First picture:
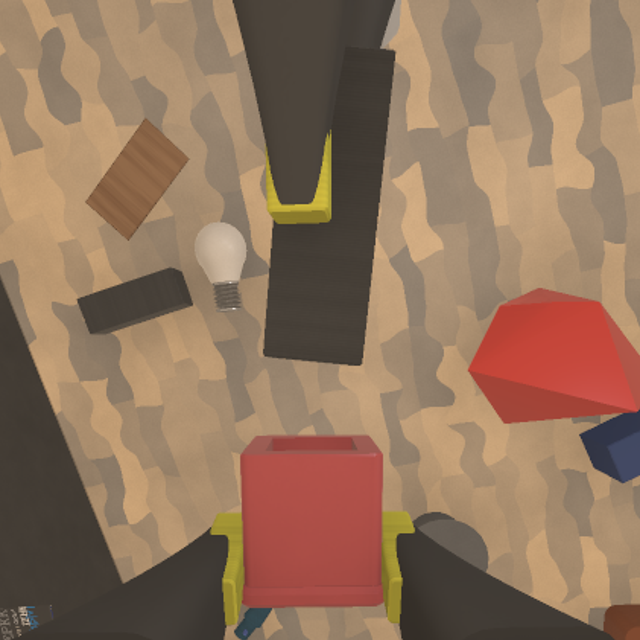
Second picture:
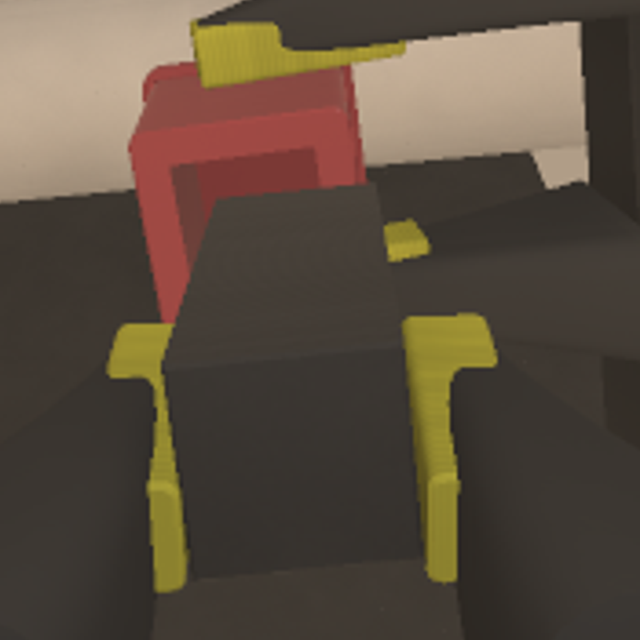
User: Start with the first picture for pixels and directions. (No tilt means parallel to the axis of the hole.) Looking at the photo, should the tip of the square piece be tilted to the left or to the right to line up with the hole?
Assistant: To the right.

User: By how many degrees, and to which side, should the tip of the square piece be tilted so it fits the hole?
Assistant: 6° to the right

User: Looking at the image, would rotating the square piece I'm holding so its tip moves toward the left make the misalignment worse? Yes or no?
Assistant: Yes

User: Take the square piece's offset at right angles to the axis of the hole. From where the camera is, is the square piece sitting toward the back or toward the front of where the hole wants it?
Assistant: front
